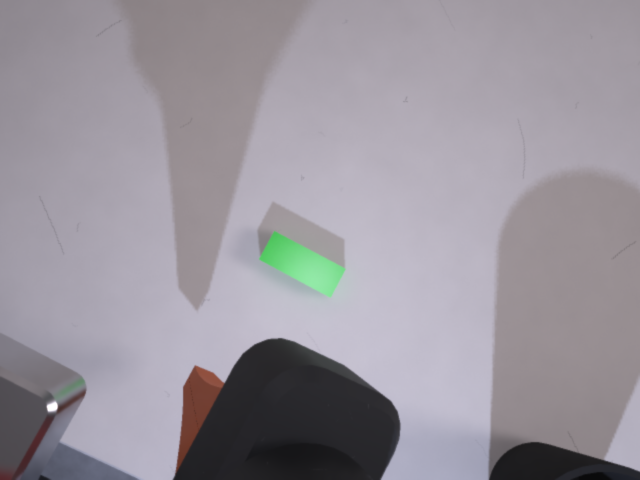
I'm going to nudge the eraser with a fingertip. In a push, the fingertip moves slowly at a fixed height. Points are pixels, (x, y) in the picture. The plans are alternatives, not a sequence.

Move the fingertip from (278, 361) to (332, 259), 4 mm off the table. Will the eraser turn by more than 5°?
Yes

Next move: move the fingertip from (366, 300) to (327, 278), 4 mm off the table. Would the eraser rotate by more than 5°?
No.

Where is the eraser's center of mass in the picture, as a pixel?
(302, 264)

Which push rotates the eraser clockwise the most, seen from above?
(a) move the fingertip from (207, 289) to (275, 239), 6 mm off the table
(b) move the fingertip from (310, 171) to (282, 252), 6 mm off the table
(a)

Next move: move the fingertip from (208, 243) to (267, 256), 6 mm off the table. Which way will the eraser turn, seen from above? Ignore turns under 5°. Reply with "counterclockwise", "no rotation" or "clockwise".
no rotation

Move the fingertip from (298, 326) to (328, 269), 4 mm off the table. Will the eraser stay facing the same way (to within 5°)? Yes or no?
No

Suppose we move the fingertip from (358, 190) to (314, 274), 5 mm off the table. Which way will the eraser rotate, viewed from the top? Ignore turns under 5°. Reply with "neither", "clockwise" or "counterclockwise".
clockwise

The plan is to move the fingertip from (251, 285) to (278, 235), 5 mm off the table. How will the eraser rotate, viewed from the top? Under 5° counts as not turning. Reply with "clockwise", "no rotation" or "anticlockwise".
clockwise

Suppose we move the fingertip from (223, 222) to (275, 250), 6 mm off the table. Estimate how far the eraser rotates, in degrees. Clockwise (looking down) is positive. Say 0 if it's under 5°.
0

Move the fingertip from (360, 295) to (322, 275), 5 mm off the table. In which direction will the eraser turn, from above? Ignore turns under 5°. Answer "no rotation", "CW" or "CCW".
no rotation

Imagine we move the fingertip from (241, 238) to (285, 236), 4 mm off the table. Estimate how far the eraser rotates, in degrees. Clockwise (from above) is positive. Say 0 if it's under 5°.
11

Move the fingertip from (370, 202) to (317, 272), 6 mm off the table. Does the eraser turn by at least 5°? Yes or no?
Yes

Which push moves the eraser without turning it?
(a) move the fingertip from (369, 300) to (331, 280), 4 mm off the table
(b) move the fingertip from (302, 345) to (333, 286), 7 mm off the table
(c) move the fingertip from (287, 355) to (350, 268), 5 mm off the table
(a)
